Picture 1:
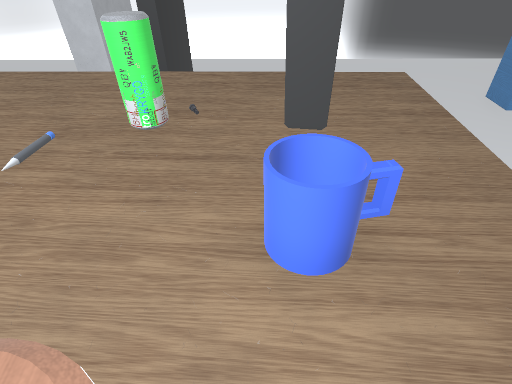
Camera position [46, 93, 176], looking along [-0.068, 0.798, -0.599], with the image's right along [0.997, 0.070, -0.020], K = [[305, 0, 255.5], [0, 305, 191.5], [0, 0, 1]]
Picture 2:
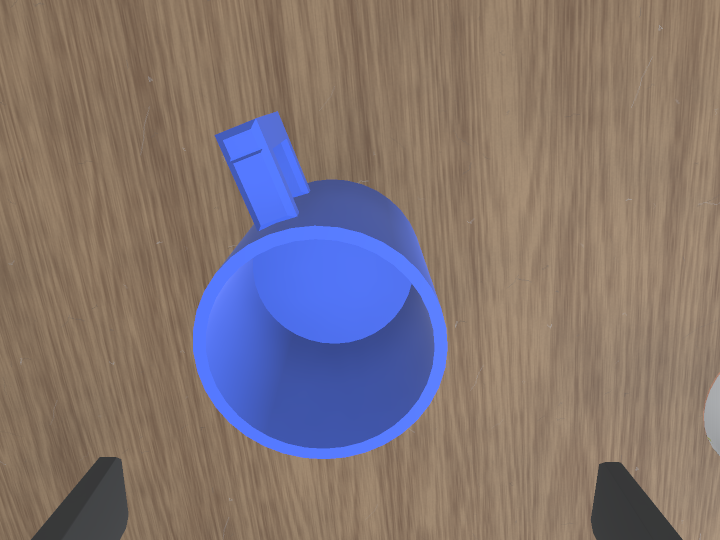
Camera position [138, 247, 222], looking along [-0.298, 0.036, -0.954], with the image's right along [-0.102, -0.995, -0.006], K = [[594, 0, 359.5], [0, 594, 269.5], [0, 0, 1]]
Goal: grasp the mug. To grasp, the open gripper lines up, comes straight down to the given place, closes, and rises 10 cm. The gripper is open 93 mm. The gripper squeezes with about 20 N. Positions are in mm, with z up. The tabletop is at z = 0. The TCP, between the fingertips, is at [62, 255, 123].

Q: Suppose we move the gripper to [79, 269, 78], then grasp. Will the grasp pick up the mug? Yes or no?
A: No

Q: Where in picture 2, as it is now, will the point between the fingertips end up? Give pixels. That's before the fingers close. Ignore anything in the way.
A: [301, 329]

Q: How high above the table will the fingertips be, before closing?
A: 78 mm
